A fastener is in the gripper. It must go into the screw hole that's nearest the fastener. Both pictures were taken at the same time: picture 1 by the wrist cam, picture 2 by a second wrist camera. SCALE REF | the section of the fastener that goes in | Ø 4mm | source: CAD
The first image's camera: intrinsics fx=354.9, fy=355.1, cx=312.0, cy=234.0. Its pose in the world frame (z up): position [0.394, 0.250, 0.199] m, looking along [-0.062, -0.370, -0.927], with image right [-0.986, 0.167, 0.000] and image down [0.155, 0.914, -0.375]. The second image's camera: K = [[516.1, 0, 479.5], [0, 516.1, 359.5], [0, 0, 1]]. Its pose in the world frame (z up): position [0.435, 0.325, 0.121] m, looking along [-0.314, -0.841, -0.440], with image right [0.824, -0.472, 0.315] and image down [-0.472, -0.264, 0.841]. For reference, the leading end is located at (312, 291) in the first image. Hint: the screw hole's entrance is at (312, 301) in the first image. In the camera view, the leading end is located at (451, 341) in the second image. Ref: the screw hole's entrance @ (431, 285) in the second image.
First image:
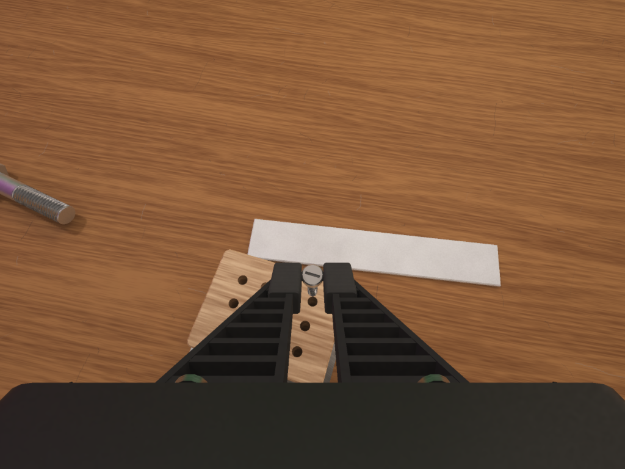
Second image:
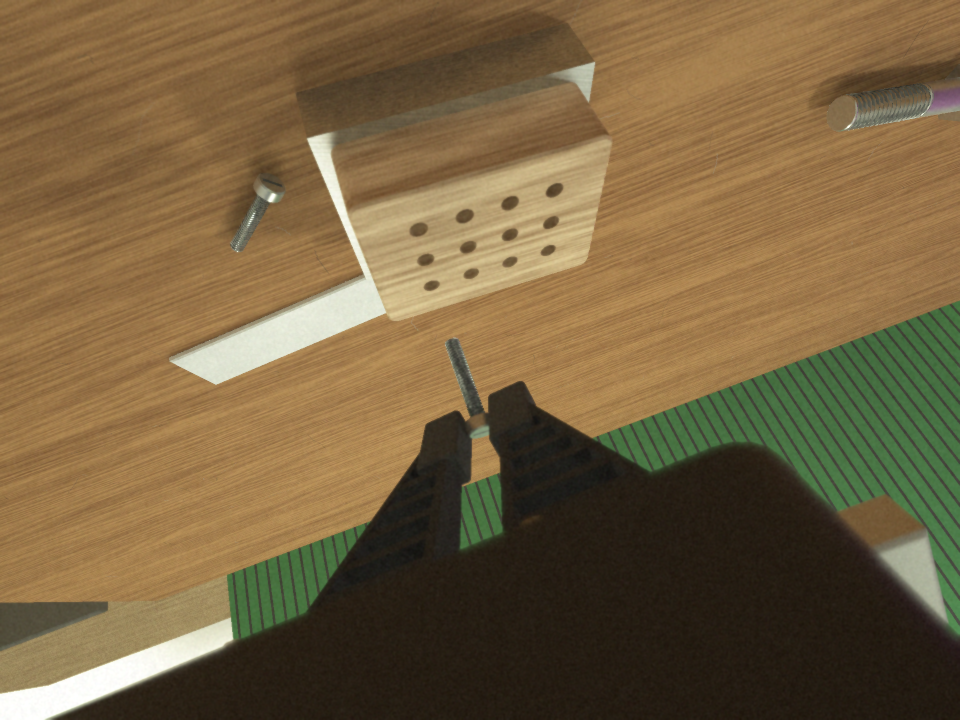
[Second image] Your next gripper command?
It's lined up and straight, so slide it straight in.
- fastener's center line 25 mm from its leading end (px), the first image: (312, 275)
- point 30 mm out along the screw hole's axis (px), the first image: (312, 285)
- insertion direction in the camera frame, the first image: [0.00, 0.38, 0.93]
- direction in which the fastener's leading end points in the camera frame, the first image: [0.00, 0.37, 0.93]
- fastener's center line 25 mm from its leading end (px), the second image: (482, 428)
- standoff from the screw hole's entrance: 18 mm
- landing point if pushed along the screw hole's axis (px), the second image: (432, 286)
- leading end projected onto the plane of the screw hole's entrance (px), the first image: (312, 300)

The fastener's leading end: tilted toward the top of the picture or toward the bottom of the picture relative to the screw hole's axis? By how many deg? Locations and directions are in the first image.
0°

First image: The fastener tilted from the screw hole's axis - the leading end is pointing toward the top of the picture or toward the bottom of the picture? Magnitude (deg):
0°
